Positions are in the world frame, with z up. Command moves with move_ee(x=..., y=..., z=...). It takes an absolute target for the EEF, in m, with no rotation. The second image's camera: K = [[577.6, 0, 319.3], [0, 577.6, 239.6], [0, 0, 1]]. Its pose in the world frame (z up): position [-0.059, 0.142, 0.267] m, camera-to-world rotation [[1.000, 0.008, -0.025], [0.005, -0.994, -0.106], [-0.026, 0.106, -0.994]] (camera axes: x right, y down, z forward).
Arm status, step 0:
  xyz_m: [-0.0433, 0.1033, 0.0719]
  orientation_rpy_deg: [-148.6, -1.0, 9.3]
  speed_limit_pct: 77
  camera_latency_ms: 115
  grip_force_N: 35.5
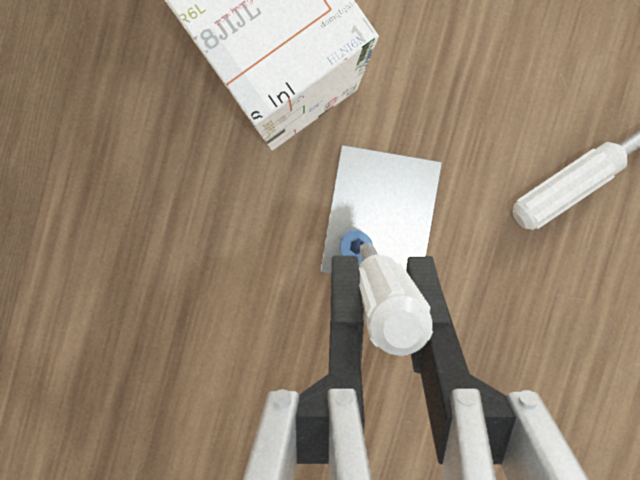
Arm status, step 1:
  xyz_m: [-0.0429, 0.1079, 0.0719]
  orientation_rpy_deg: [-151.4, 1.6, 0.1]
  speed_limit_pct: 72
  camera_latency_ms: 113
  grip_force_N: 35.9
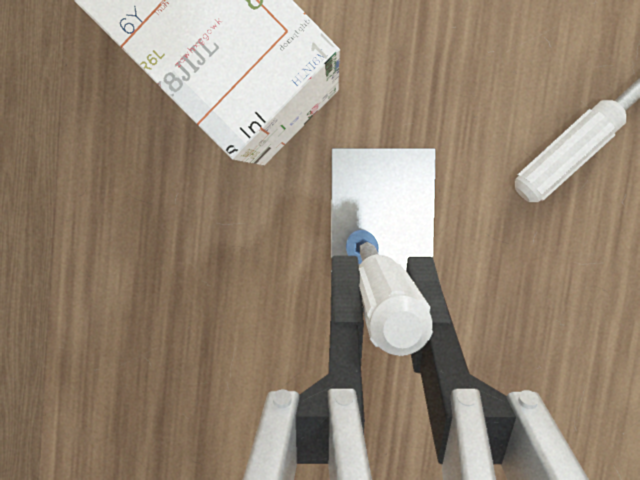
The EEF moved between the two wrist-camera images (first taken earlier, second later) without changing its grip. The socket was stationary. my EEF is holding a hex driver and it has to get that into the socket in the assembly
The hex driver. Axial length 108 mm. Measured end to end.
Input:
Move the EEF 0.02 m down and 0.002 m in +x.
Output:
move_ee(x=-0.0409, y=0.1079, z=0.0519)
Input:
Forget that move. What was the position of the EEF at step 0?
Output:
[-0.0433, 0.1033, 0.0719]
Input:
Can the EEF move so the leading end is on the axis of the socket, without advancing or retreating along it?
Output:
move_ee(x=-0.0430, y=0.1046, z=0.0719)
